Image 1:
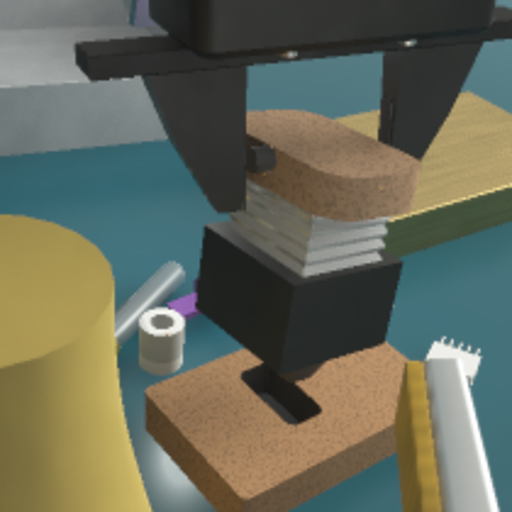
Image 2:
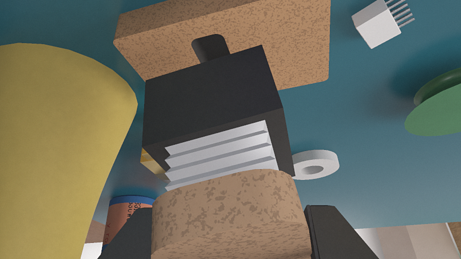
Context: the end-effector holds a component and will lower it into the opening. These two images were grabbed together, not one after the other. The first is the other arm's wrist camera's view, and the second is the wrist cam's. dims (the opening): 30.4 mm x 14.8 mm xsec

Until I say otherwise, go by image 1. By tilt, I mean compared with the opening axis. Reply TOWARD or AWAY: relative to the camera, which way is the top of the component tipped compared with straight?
AWAY
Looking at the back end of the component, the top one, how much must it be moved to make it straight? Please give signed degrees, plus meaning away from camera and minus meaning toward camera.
-9°
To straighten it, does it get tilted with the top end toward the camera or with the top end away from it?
Top toward
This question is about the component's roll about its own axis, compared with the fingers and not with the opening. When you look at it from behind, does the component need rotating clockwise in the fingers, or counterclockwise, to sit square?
clockwise
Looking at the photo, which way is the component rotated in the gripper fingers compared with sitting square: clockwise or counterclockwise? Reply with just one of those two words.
counterclockwise
